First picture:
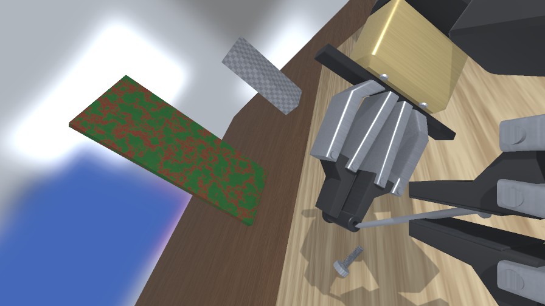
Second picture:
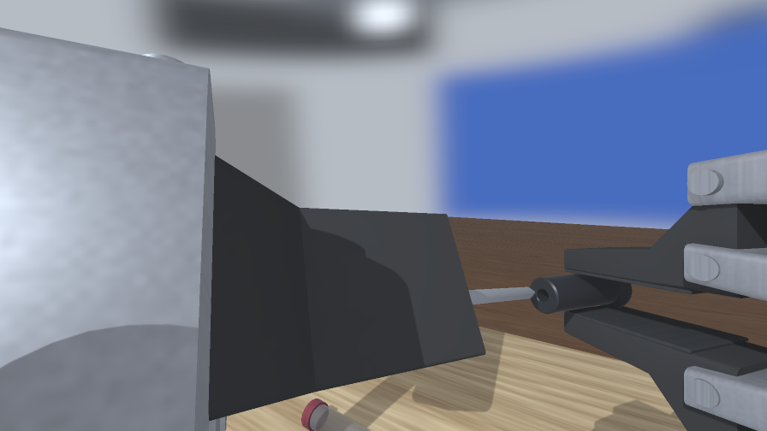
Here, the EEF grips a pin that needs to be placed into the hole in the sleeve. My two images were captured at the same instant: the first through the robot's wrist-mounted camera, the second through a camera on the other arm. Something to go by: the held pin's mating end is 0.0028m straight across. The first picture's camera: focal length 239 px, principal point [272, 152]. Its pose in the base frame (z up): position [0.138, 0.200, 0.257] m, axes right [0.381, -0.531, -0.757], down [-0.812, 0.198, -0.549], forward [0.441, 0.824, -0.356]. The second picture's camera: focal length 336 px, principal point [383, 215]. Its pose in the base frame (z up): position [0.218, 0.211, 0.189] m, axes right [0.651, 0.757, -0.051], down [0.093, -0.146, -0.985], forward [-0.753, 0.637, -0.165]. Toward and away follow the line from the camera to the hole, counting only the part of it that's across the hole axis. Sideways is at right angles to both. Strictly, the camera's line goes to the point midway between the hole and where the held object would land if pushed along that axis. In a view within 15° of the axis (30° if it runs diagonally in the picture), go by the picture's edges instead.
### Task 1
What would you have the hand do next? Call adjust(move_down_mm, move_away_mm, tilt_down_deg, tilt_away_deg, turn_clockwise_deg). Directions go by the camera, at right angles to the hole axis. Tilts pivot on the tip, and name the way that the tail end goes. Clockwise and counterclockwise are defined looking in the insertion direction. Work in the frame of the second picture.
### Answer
adjust(1.1, -0.7, 1, 21, 0)
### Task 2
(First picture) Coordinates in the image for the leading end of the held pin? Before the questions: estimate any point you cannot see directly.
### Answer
[355, 226]
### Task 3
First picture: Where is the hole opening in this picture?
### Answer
[355, 224]
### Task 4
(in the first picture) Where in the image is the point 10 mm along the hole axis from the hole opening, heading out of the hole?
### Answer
[367, 229]
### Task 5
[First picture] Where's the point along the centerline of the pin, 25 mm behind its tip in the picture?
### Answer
[389, 221]
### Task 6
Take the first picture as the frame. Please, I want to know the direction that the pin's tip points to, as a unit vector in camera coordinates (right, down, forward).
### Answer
[-0.32, 0.36, 0.88]
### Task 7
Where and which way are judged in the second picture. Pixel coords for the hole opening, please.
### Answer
[542, 295]
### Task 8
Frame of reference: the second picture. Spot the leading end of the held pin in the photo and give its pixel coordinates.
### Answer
[534, 292]
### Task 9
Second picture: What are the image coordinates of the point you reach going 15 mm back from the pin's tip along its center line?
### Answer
[506, 294]
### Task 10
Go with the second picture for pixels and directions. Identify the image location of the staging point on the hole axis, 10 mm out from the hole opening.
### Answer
[511, 299]
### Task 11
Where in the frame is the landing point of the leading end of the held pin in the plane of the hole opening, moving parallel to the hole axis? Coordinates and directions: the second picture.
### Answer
[538, 291]
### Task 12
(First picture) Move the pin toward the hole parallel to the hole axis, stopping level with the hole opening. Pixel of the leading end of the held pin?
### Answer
[353, 225]
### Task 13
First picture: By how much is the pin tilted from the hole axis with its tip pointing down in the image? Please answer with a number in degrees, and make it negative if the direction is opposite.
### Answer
+20
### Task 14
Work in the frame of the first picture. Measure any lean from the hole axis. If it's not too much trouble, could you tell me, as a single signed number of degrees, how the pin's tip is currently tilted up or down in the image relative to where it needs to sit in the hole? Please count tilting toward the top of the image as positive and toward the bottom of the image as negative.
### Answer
-20°
